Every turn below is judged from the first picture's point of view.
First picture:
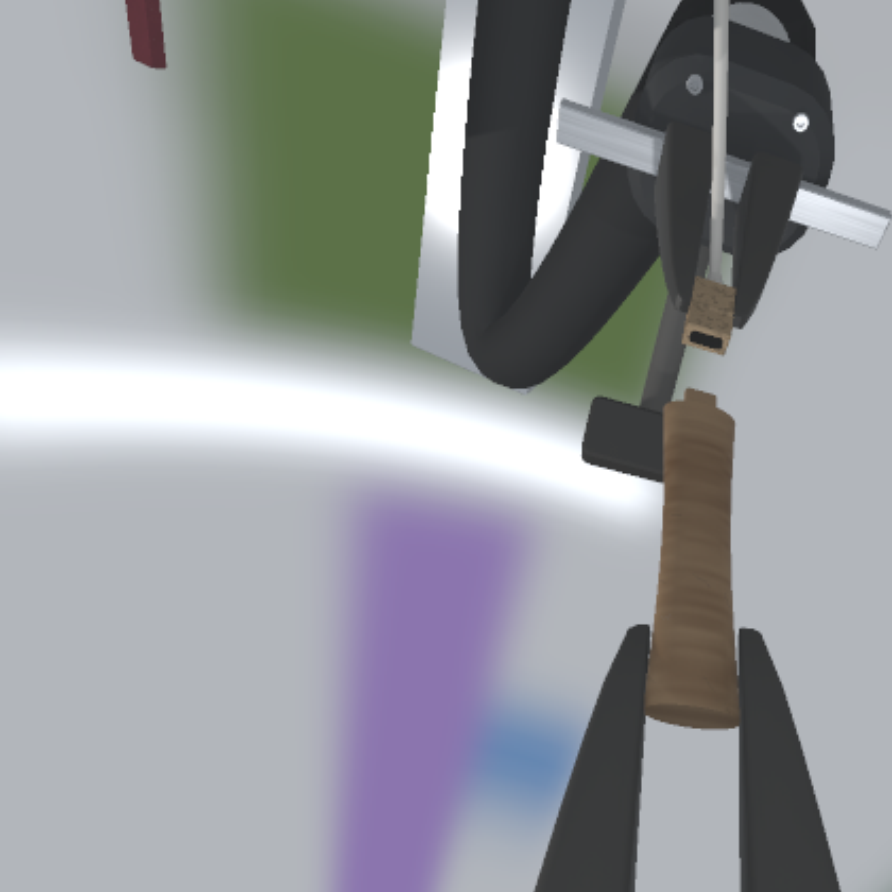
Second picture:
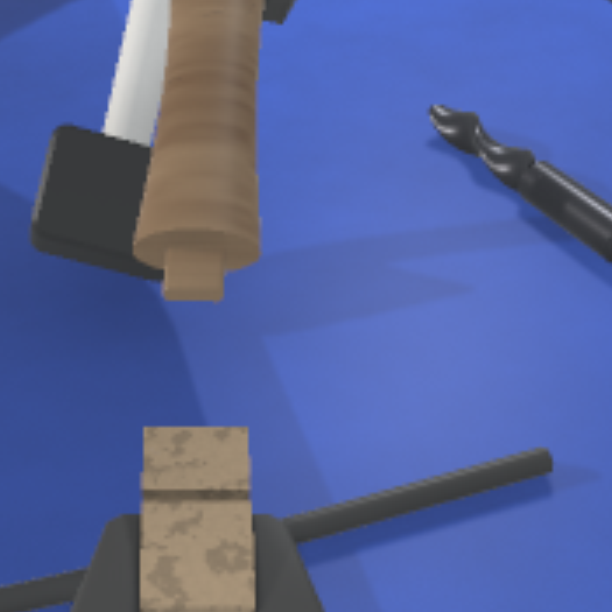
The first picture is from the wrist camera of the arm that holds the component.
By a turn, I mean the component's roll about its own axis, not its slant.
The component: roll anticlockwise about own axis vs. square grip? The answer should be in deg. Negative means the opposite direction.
-16

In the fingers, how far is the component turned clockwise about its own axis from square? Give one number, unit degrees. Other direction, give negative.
+16
